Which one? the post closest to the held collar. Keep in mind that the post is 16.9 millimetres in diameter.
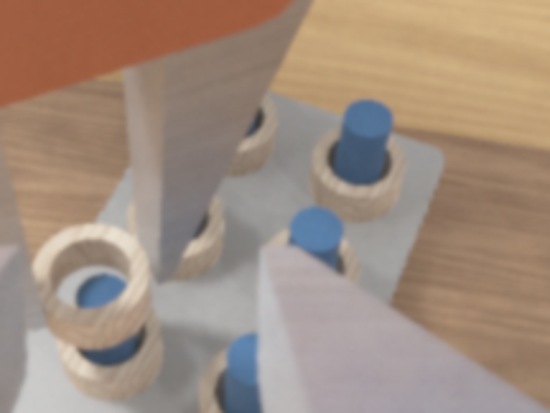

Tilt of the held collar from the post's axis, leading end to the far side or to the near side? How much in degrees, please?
0.1 deg to the near side
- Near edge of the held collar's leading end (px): (103, 348)
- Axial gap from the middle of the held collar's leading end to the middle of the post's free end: 0.3 mm
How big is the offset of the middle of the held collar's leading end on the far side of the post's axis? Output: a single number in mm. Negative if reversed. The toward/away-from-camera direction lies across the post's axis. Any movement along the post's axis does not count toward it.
-0.5
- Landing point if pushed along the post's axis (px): (95, 300)
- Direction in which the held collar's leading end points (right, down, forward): [-0.02, 0.54, 0.84]
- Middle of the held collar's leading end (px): (95, 299)
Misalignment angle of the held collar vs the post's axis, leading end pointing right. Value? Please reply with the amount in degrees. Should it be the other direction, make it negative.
-0.4
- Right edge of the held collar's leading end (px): (150, 289)
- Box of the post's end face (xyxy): [74, 273, 131, 322]
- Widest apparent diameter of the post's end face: 57 px
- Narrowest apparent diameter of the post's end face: 48 px
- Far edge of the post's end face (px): (98, 273)
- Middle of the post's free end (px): (103, 297)
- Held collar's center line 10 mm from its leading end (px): (92, 282)
